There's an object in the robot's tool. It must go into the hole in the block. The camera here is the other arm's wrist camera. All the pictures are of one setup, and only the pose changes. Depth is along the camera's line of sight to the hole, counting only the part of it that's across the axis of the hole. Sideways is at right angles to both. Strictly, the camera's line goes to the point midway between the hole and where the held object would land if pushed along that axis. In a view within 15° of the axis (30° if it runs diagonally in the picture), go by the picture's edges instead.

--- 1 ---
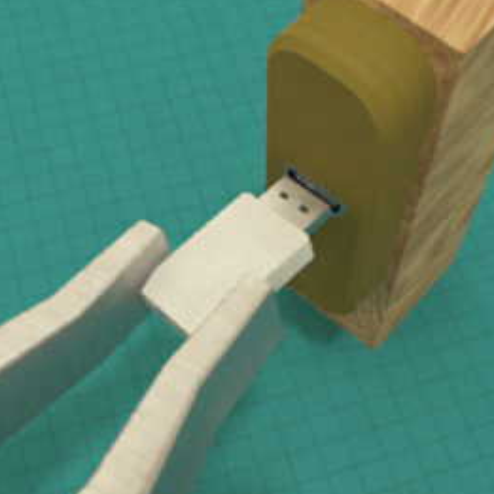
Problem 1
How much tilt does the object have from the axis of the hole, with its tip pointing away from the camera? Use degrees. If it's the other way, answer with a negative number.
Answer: -5.8

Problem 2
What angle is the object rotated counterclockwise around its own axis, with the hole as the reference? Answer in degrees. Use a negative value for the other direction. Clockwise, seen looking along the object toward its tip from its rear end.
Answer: 14.3

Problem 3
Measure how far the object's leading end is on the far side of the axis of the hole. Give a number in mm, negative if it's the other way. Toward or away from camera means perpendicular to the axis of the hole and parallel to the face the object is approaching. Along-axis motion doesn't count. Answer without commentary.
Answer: -2.4

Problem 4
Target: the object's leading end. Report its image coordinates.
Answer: (309, 196)

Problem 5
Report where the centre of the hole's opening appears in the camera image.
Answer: (313, 192)

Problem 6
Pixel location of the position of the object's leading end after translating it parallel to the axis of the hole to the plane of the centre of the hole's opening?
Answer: (317, 189)

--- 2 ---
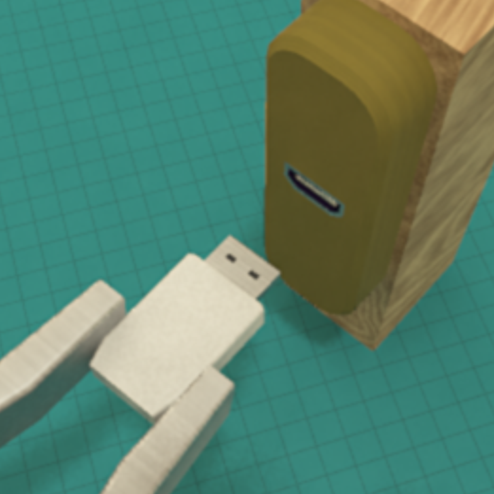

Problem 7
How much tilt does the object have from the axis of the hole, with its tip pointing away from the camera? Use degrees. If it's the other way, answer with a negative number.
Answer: 0.8

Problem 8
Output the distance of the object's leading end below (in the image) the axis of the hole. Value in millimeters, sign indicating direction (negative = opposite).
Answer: 1.3

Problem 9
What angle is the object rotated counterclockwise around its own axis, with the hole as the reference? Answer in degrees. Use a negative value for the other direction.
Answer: 0.2

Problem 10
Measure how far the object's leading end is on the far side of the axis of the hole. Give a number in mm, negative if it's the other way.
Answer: 1.9

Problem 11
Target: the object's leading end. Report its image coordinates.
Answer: (255, 258)

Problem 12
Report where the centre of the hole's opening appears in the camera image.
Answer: (313, 192)

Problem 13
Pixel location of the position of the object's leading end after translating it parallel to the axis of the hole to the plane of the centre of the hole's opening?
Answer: (314, 199)

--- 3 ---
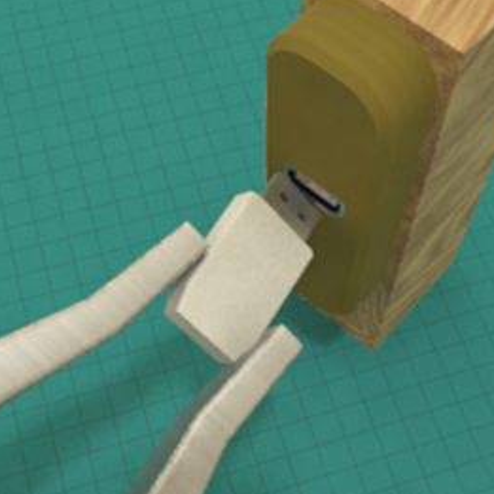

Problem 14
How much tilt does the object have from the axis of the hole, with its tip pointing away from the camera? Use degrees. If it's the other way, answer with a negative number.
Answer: 4.3

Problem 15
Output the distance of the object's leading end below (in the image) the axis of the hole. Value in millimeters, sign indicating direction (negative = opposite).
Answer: -2.3

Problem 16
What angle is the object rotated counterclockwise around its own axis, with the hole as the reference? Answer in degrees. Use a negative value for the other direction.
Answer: -40.0

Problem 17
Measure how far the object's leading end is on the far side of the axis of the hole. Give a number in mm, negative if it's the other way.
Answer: 4.2

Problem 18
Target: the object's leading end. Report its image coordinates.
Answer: (296, 194)

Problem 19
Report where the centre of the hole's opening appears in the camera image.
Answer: (313, 192)

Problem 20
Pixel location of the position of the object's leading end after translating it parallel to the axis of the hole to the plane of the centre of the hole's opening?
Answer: (300, 191)

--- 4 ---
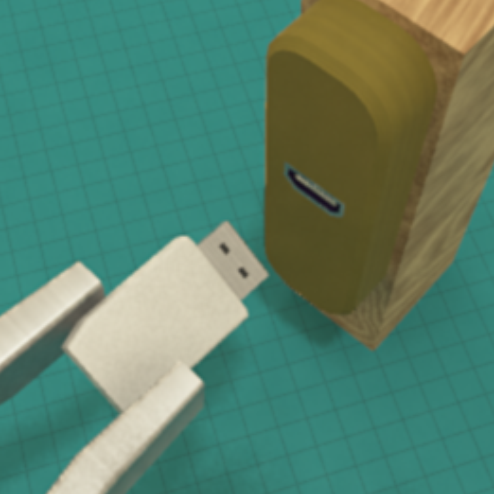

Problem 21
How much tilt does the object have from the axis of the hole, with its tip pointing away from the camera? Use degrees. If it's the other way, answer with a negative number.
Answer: -1.1

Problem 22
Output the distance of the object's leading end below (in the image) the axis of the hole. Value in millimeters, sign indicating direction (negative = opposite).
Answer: -1.7

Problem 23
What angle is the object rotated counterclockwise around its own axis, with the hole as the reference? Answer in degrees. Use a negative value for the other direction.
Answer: -33.1

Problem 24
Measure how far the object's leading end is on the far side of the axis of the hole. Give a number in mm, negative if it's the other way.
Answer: -4.5

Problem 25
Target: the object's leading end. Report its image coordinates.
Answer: (244, 248)

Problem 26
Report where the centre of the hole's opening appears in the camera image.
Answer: (313, 192)

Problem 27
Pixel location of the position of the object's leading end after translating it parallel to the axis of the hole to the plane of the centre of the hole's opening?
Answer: (314, 180)

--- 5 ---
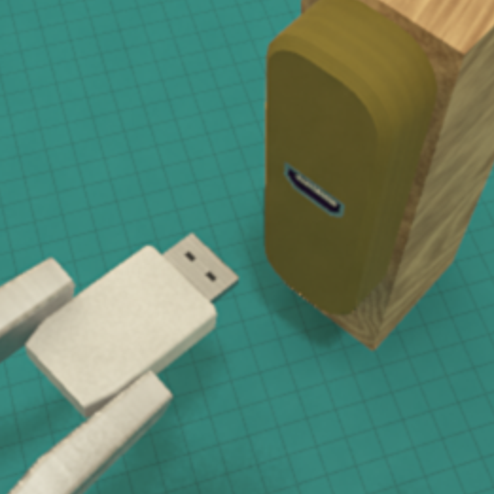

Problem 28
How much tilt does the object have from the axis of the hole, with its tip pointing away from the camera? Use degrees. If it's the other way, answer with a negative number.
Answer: 4.0

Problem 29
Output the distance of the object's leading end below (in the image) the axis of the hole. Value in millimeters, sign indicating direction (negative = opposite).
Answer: -4.2

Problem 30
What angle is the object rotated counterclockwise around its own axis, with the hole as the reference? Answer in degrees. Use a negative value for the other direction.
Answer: -3.0

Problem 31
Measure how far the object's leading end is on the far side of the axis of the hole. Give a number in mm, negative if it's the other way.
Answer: -1.4

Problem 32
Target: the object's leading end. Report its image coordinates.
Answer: (215, 260)

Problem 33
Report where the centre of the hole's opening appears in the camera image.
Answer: (313, 192)

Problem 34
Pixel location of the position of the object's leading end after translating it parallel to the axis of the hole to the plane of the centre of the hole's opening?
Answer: (302, 176)

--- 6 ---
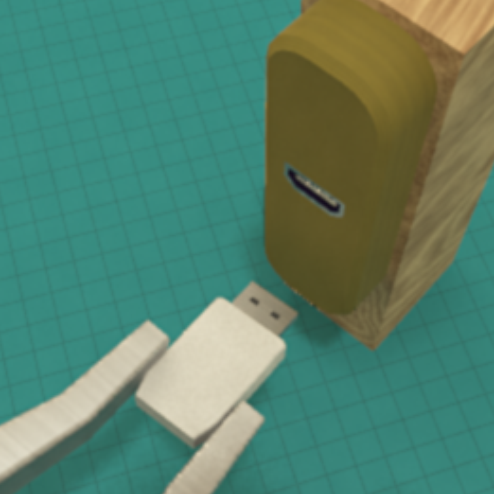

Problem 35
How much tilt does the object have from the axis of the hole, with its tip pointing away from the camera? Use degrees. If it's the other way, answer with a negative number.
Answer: 5.4

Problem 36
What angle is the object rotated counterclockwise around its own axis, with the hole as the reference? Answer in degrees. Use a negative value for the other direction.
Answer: 0.5

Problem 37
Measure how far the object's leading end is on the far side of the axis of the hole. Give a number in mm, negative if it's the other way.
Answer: 26.9

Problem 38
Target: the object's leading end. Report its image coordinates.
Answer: (275, 301)

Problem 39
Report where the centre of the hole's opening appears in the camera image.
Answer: (313, 192)

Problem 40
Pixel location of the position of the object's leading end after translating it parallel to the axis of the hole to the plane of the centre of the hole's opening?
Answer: (312, 262)
